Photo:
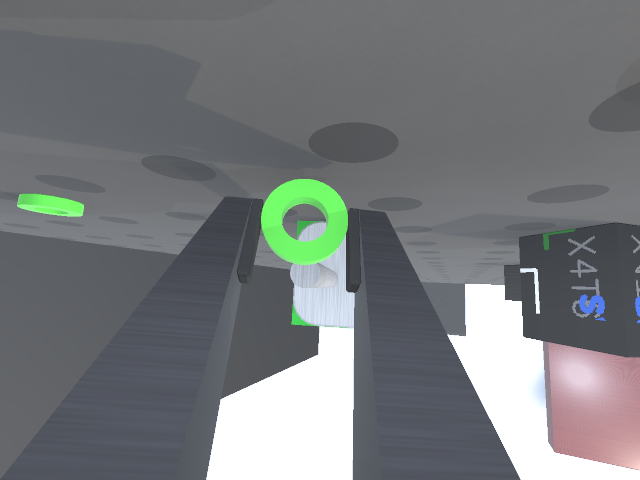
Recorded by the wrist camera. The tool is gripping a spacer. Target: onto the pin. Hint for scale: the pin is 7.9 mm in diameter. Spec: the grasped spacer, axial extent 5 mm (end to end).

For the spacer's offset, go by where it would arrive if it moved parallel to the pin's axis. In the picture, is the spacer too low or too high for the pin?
It's too high in the picture.
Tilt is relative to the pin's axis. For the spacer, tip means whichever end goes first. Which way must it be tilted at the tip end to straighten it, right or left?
right
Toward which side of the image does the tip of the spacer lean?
Left
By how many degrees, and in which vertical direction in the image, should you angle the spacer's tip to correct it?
6.0° up
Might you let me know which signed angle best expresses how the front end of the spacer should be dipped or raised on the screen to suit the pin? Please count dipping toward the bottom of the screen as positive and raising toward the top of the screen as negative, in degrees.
-6.0°
